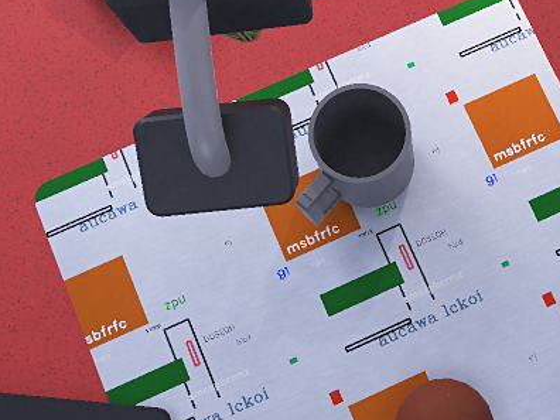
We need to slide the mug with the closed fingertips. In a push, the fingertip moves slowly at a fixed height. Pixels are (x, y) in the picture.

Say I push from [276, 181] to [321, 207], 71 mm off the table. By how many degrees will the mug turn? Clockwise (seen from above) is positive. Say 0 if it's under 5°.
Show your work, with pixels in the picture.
In the picture, it goes mostly right.
The center of mass is at [359, 157]. Projected to the push's height, it's at [355, 145].
The push's line passes below the center of mass.
Pushing right, below the center of mass, turns it counterclockwise.
Answer: -20
